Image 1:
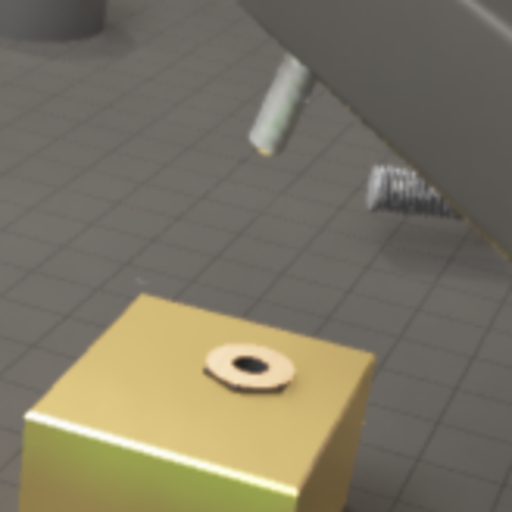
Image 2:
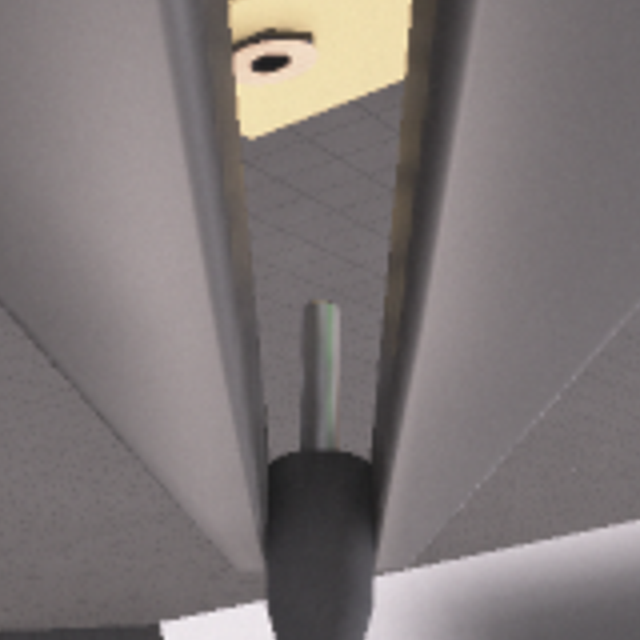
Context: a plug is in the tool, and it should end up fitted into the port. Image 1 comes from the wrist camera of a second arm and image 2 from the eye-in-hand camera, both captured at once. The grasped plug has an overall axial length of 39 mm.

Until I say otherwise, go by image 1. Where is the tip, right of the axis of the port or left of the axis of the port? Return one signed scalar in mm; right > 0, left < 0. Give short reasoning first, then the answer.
Tip at (264, 149), port at (250, 365)
Gap along the axis ≈ 25.0 mm
Pushed straight in, it lands at (231, 359)
Its miss has a component of 19.6 px left
Scale that way ≈ 8.86 px/mm
Offset = 19.6 / 8.86 = 2.2 mm
Final answer: -2.2

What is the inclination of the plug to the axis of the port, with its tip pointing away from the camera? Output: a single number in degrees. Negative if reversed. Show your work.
If it were straight, the plug would be seen about 71° from end-on
It's seen about 71° from end-on
Its tail end leans 71 - 71 = 0°
Final answer: 0

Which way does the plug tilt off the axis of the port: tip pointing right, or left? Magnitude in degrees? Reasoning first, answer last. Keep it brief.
Tip at (264, 149)
10 mm back along its center line: (304, 62)
If it were straight, that would be at (278, 55)
The difference has a component of 26.0 px right
At about 9.91 px/mm, that's 26.0 / 9.91 = 2.6 mm
Its tail end leans asin(2.6 / 10) = 15° that way, so its tip points left
Final answer: 15 deg left
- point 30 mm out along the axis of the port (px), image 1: (292, 108)
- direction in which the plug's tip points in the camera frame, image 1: [-0.34, 0.77, 0.54]
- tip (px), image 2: (320, 305)
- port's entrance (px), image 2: (270, 62)
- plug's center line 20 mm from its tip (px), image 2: (320, 487)
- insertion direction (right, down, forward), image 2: [-0.17, -0.99, 0.02]
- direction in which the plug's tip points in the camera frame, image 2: [0.00, -0.97, 0.23]
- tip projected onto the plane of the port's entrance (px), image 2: (279, 70)

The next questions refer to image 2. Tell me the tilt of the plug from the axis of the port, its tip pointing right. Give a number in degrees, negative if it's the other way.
9

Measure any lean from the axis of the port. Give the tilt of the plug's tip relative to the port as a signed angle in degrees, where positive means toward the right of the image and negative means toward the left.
+9°
